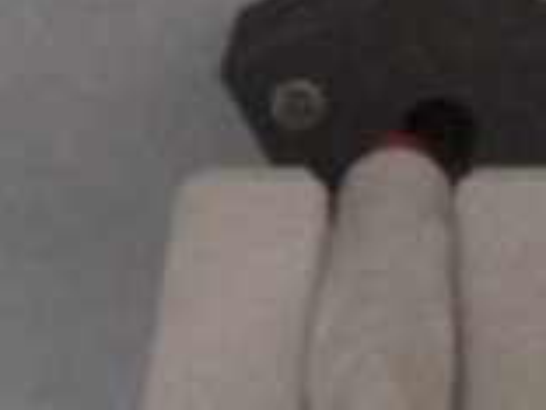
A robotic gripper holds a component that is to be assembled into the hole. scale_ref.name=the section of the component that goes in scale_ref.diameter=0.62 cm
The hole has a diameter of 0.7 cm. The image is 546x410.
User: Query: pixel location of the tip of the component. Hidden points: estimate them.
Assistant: [399, 167]
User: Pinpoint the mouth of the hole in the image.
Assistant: [439, 134]
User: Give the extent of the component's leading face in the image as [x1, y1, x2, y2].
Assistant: [365, 133, 433, 201]
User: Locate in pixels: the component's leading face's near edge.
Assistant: [400, 133]
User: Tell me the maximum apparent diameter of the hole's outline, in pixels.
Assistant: 78 px
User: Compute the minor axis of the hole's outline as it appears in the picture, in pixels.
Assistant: 73 px
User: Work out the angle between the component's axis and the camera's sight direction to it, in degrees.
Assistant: 25.4 degrees
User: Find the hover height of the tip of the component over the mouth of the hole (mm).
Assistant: 0.5 mm
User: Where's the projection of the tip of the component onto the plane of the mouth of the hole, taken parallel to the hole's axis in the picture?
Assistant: [399, 164]
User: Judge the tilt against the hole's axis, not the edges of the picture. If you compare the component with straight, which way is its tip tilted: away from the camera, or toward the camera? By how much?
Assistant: Away from the camera, 6.0 degrees
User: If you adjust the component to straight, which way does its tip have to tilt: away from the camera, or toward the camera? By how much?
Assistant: Toward the camera, 6.0 degrees
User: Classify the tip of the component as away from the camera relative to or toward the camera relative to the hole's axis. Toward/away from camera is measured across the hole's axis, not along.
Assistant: away
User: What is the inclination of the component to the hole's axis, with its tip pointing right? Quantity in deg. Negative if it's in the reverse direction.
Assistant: 0.8
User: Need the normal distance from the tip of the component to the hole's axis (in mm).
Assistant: 4.6 mm
